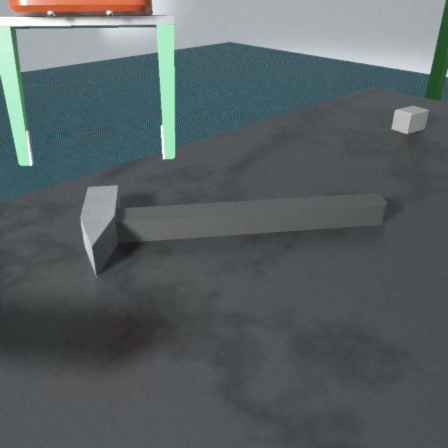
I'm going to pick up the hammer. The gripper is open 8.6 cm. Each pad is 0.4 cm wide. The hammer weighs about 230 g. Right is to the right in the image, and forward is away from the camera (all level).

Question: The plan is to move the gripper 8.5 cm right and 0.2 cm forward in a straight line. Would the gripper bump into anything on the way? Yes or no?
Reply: No
